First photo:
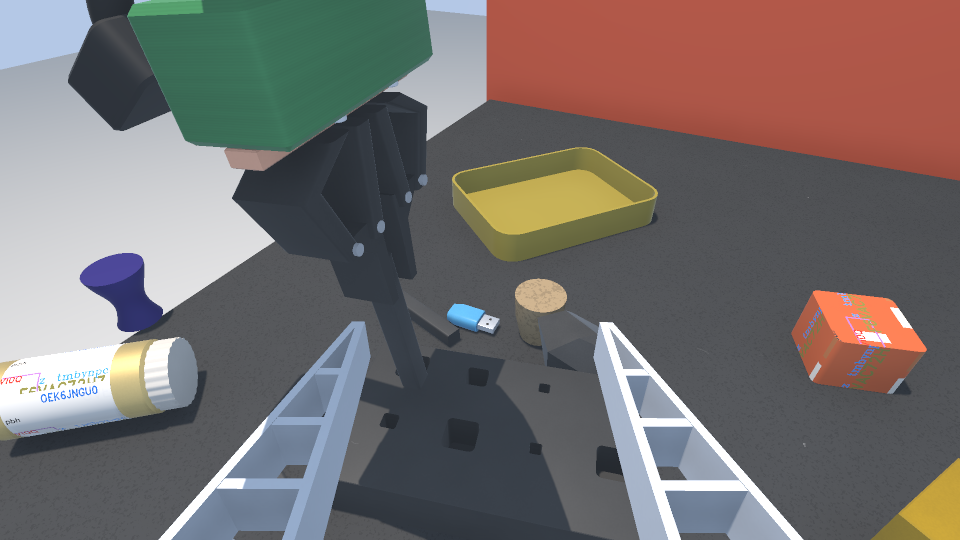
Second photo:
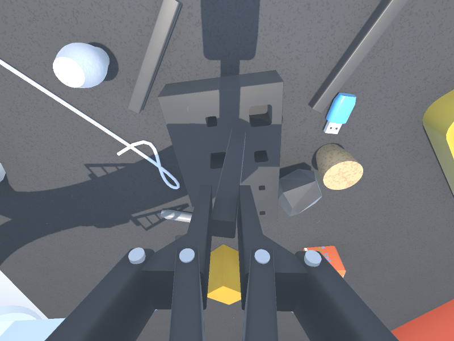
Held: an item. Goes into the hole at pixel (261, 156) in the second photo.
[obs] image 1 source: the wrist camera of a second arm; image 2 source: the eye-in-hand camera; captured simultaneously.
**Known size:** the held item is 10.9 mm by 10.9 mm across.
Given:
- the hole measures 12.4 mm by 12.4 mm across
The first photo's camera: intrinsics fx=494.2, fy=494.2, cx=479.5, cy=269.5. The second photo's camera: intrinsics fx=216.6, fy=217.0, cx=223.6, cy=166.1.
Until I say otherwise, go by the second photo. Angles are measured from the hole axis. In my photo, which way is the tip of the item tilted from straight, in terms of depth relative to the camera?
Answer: Away from the camera
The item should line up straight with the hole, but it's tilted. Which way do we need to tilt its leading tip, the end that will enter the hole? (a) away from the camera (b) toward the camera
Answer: b
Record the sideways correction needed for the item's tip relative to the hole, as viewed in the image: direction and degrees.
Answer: Left, 6°
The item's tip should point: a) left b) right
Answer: a
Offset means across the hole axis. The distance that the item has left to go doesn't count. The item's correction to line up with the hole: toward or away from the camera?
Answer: Away
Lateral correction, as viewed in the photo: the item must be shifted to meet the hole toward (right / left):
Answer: Right
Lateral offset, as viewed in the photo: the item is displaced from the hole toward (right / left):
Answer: Left
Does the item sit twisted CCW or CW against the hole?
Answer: It sits twisted 7° CW.
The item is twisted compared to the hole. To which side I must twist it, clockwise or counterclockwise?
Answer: Counterclockwise
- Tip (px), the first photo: (415, 379)
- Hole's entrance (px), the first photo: (477, 376)
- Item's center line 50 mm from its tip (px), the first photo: (394, 318)
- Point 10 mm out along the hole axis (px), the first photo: (477, 365)
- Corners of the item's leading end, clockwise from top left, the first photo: (410, 369), (428, 373), (420, 390), (401, 385)
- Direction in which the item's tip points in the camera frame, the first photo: [0.10, 0.72, 0.69]
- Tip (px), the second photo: (238, 135)
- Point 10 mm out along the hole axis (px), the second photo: (263, 163)
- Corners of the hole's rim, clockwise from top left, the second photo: (254, 151), (268, 149), (268, 161), (254, 162)
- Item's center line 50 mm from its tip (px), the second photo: (231, 175)
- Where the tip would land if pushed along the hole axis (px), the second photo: (237, 128)
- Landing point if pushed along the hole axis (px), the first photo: (416, 393)
